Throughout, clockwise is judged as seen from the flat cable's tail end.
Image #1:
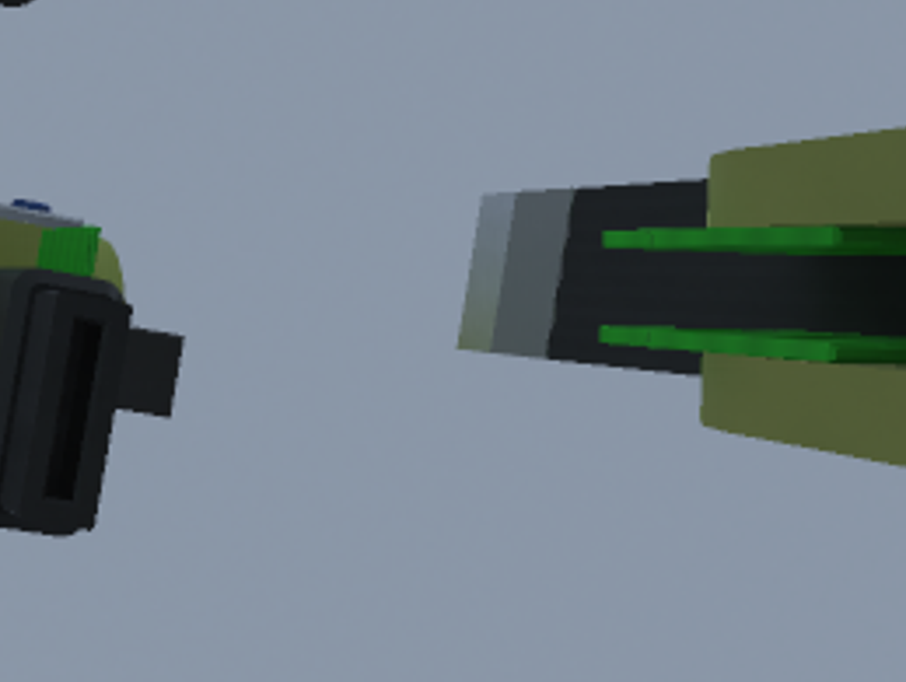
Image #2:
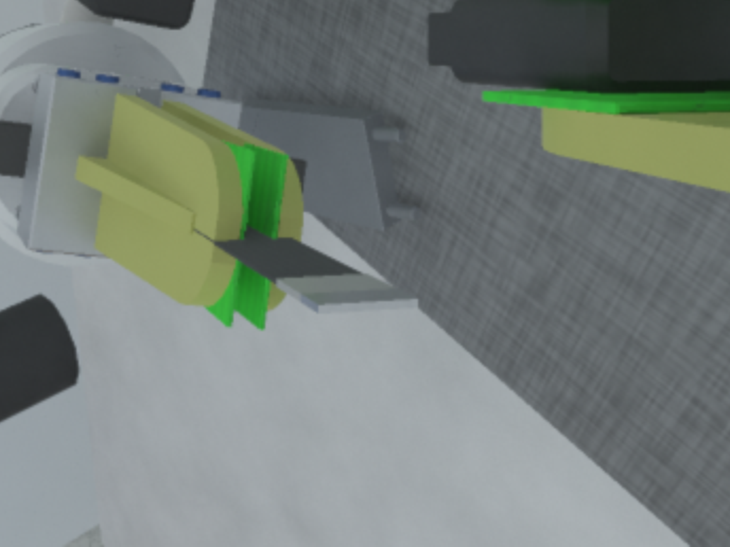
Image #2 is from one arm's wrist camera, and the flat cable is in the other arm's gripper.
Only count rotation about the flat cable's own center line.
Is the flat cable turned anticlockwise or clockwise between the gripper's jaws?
clockwise
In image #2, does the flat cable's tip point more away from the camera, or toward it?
toward
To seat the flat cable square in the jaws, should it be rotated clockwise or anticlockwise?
anticlockwise
